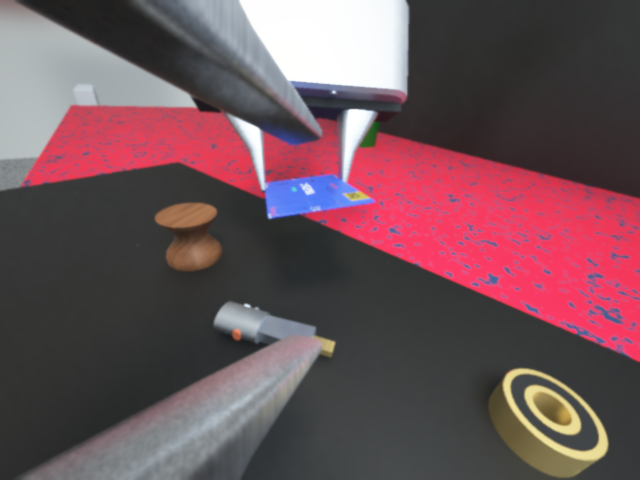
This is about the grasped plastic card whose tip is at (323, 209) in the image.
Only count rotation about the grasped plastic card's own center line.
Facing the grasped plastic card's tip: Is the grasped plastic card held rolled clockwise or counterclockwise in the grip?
counterclockwise
